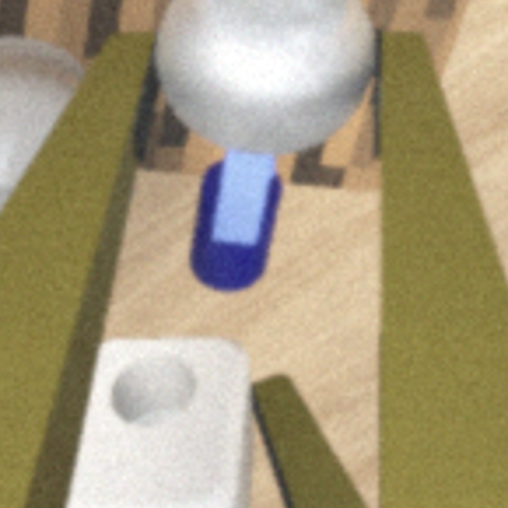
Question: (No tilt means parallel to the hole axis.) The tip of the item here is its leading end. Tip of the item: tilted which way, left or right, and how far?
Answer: 10° to the left

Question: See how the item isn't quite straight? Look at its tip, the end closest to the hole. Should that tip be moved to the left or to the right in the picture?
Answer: Right

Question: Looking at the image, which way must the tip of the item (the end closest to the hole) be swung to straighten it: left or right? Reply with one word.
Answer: right

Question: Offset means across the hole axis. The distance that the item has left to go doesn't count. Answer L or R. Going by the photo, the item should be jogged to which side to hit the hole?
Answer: L

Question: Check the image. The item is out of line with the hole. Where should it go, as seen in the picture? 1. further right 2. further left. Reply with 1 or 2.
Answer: 2

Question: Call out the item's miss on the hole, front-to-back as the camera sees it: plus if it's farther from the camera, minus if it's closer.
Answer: +6.1 mm

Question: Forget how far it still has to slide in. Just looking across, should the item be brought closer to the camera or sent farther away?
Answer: closer

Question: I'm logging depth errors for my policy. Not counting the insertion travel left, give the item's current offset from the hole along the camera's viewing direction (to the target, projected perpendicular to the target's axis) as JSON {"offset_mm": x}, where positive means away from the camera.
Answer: {"offset_mm": 6.1}
